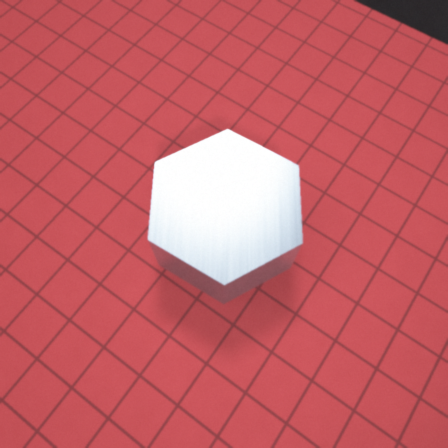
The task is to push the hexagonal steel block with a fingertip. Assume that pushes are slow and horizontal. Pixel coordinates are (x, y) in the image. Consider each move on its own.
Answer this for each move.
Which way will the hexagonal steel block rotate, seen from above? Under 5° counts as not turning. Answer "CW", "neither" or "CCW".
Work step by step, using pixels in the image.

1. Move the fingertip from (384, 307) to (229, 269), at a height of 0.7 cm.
Center of mass: (225, 217)
Looking along the push, its line passes 2.0 cm left of the center of mass.
Pushing on the left turns it clockwise.
Answer: CW

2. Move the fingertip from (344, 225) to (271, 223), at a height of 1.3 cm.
Center of mass: (225, 217)
Looking along the push, its line passes 0.1 cm left of the center of mass.
That leaves almost no lever to turn it.
Answer: neither
